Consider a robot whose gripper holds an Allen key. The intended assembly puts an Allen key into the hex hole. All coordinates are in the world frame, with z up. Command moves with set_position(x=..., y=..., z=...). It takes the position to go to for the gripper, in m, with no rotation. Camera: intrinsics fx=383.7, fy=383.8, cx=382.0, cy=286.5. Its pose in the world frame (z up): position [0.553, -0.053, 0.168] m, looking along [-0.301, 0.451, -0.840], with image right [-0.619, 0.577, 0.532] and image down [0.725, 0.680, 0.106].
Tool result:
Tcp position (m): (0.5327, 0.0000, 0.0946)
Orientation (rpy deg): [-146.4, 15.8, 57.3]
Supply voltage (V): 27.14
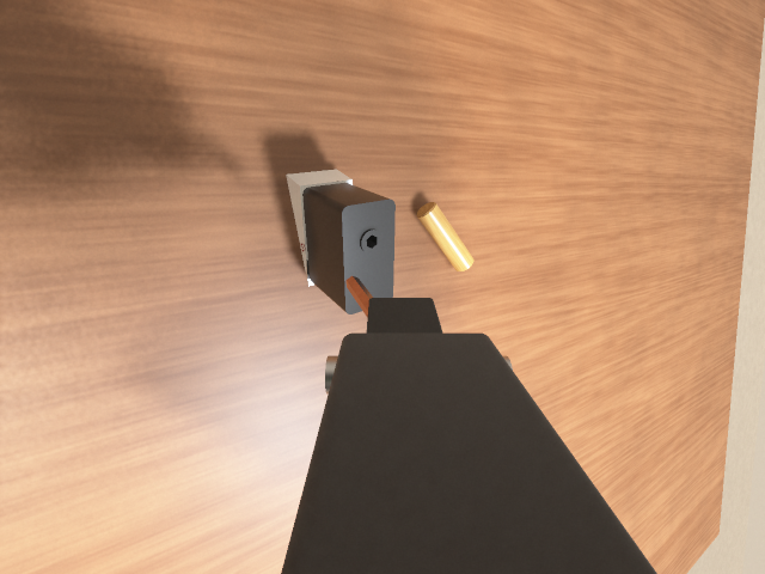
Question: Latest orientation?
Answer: [-146.4, 15.8, 57.3]
